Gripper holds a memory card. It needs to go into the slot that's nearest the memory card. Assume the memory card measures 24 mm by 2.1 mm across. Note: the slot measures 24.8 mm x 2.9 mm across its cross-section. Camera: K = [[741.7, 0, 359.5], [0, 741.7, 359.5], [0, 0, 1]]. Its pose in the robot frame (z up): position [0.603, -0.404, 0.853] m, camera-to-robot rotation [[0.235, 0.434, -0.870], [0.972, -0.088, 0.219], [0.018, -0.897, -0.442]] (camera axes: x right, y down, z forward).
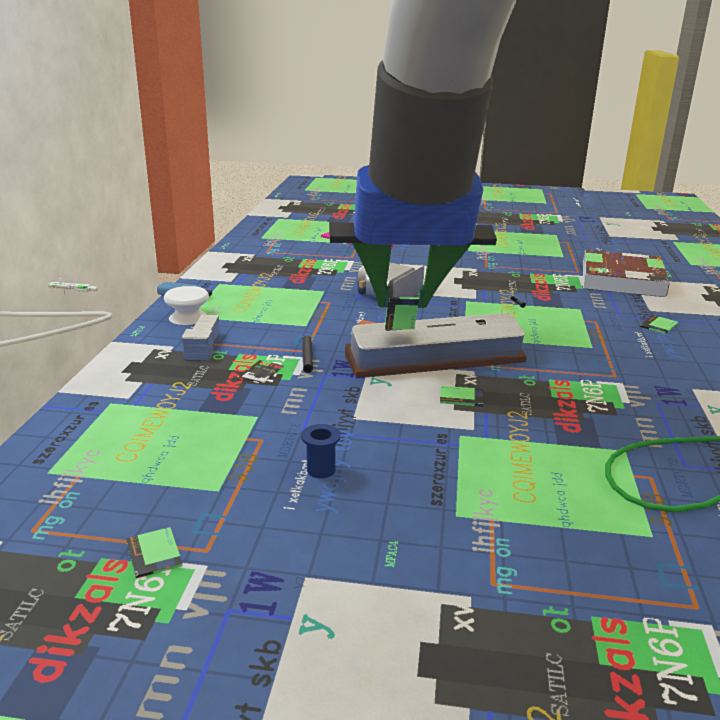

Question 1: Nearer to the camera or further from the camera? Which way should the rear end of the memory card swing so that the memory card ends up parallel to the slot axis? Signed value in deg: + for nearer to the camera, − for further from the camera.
-8
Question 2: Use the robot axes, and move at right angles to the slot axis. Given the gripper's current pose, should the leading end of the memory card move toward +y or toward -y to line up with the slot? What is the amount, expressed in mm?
2 mm +y
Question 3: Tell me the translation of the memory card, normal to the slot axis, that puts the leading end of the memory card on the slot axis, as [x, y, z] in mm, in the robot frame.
[-4.4, 2.4, 0.8]
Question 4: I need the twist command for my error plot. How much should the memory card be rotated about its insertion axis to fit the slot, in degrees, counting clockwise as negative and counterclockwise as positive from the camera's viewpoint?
9°
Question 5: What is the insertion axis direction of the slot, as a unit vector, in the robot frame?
[-0.17, 0.00, -0.98]
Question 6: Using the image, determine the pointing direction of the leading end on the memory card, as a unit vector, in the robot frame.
[-0.31, 0.02, -0.95]
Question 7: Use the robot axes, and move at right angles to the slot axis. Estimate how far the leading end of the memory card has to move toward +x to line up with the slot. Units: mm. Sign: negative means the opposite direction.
-4
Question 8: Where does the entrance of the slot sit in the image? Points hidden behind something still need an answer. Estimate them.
(400, 328)
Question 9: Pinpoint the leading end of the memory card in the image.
(399, 328)
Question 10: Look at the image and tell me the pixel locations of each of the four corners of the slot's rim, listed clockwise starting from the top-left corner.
(385, 329), (414, 326), (415, 328), (386, 331)
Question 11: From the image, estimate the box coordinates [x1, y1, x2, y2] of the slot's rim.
[385, 326, 415, 331]
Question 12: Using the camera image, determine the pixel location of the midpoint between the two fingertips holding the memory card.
(402, 306)
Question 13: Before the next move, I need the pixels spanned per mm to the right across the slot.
1.2
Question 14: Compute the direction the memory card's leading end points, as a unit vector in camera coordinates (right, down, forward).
[-0.07, 0.72, 0.69]
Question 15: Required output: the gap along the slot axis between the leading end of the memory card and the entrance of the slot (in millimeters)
3
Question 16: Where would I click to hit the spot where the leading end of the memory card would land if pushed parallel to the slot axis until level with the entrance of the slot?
(399, 332)
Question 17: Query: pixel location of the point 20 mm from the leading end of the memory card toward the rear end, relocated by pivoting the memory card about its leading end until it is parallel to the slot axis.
(401, 307)
